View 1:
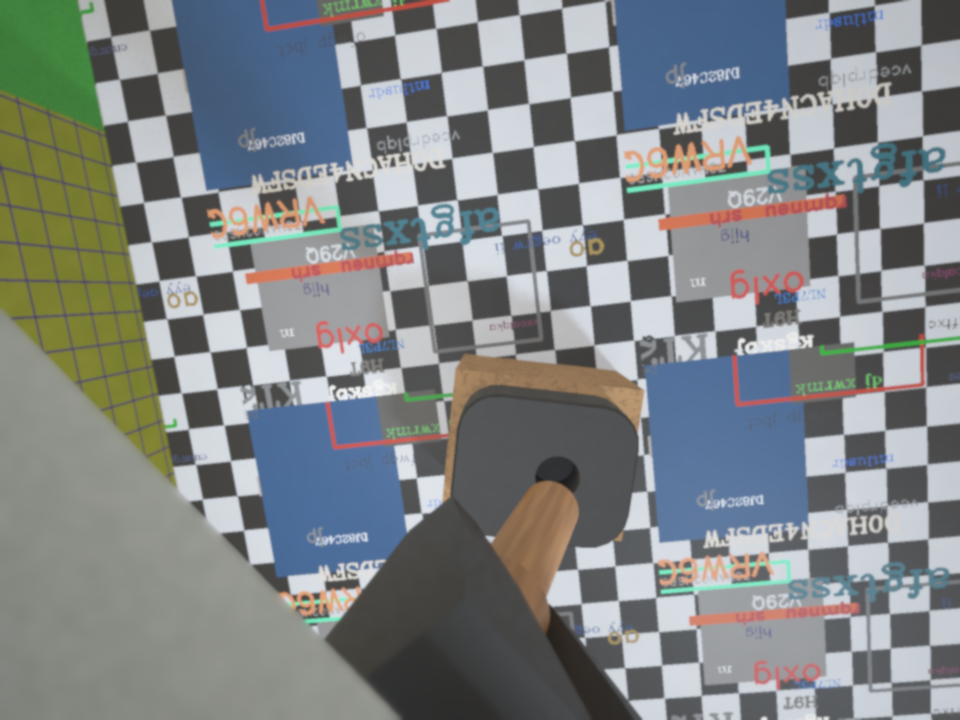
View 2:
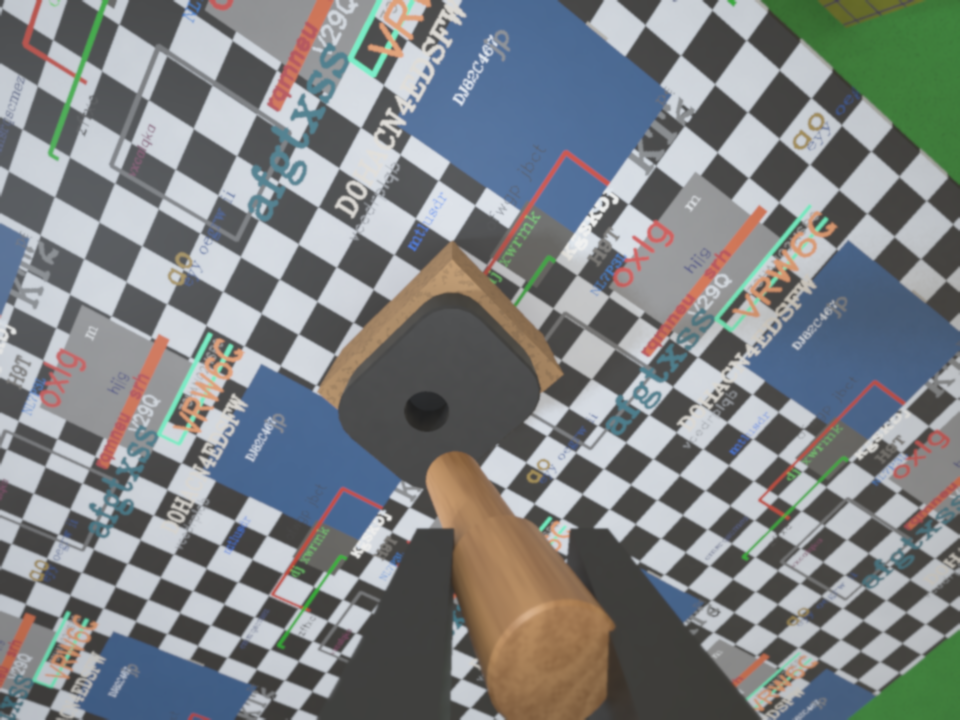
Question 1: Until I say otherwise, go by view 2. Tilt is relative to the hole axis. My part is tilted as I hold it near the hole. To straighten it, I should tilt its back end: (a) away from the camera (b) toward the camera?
a
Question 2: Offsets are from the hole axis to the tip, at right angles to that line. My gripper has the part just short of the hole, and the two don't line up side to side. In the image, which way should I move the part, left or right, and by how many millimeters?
Left, 8.0 mm
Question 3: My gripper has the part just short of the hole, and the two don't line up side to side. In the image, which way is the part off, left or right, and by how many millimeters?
Right, 8.0 mm
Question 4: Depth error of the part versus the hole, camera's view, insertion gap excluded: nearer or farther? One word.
nearer
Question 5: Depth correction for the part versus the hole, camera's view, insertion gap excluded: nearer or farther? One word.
farther
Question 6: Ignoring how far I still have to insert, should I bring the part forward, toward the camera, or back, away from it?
I should bring it back.
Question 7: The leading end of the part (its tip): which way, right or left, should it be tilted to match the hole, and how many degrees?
Right, 10.0°
